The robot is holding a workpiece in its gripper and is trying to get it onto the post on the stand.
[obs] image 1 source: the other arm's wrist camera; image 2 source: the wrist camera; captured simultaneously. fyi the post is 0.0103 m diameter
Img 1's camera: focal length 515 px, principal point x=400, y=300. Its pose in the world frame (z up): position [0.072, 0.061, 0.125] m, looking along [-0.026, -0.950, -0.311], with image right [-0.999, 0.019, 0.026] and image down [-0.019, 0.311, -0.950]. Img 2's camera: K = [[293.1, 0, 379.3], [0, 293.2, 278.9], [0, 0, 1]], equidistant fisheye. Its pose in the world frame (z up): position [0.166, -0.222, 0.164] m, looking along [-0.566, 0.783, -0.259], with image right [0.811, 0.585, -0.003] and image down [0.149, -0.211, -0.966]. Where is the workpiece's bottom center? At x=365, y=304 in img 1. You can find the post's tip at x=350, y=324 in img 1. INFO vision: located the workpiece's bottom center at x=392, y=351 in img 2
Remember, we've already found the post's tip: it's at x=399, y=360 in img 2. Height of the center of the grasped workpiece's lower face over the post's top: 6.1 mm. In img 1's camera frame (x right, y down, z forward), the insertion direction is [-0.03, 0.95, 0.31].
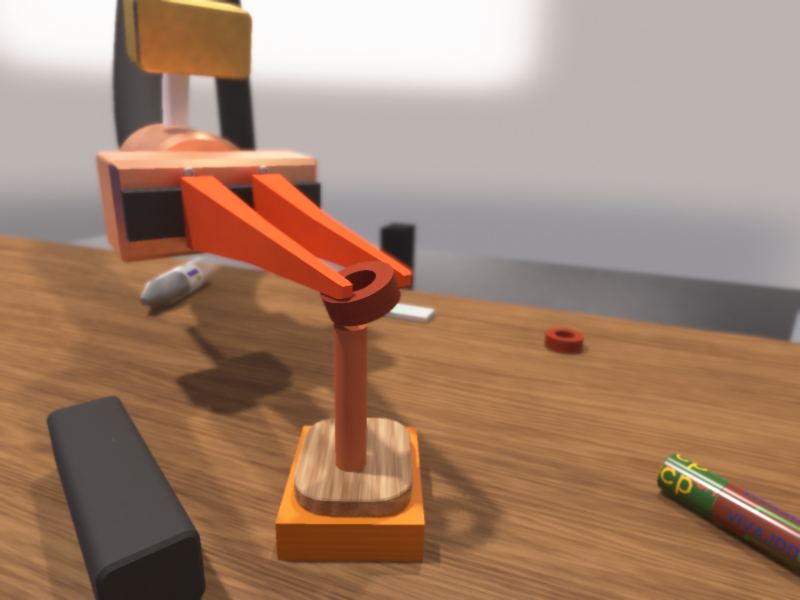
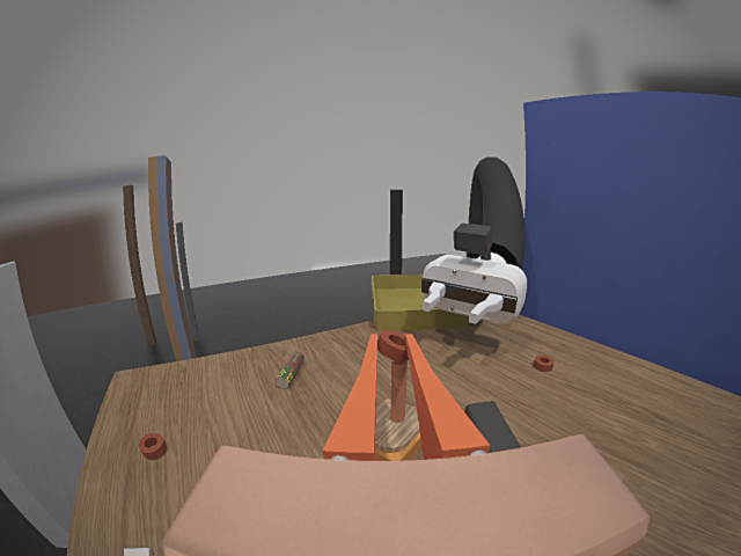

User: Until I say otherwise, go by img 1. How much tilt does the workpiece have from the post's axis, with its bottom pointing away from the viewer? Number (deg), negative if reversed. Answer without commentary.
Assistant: 12
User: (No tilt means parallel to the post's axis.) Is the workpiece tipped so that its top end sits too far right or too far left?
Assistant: left
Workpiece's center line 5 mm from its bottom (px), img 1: x=359, y=290
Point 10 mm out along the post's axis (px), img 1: x=350, y=293
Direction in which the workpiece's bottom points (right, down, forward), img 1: [0.27, 0.82, 0.50]
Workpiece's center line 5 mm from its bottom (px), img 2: x=395, y=344
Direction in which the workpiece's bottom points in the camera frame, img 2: [-0.37, 0.90, 0.24]
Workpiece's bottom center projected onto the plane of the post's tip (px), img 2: x=392, y=359
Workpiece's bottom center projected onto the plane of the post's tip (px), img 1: x=365, y=323
